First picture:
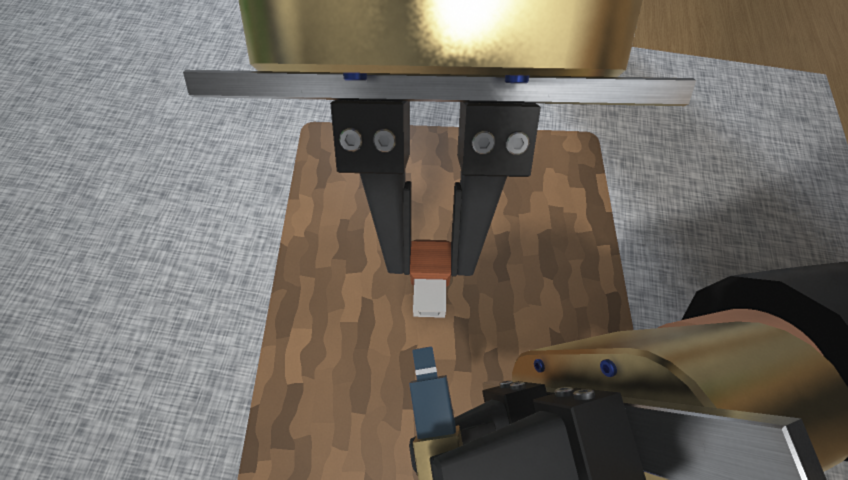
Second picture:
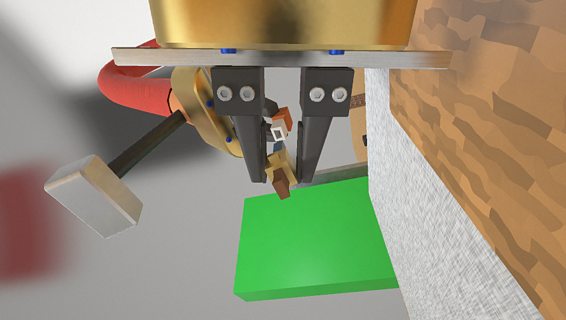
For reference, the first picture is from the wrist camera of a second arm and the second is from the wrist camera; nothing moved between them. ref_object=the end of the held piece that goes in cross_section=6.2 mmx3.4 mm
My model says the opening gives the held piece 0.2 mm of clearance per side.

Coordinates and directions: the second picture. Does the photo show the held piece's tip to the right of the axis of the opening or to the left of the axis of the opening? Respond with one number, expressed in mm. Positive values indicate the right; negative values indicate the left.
+3.8
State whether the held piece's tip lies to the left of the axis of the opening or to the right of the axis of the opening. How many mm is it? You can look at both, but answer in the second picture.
right, 3.8 mm
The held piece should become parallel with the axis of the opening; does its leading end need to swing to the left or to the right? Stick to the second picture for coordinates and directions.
right
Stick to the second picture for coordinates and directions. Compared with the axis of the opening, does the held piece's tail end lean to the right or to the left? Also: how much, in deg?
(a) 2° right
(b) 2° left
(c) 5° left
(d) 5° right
d
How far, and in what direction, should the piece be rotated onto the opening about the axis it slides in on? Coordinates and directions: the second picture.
8 degrees clockwise
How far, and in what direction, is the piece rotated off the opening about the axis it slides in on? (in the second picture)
8 degrees counterclockwise
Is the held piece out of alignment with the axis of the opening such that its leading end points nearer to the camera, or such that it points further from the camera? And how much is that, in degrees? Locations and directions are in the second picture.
further, 17°
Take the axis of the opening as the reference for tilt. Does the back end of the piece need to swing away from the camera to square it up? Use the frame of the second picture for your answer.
Yes
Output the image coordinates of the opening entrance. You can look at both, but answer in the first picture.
(429, 313)
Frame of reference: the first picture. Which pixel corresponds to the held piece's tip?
(423, 347)
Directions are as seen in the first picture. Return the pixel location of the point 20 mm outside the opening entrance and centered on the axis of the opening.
(427, 384)
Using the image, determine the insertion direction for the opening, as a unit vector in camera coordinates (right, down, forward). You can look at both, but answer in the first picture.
[0.03, -0.88, 0.48]
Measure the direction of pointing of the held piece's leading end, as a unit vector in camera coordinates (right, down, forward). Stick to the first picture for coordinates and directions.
[-0.17, -0.95, 0.26]
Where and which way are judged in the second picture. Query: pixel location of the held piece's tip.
(281, 144)
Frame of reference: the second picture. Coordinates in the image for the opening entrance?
(278, 134)
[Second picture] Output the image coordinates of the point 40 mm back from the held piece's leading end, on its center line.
(281, 178)
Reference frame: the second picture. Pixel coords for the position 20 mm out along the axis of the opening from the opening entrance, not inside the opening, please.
(271, 154)
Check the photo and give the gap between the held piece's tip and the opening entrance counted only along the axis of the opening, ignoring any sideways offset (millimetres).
9.5 mm
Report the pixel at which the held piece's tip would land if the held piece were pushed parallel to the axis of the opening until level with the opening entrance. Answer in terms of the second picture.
(284, 135)
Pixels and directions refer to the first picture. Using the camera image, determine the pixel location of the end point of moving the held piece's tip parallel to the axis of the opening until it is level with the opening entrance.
(424, 316)
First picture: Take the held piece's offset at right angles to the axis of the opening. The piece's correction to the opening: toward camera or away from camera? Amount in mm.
Toward camera, 3.5 mm.
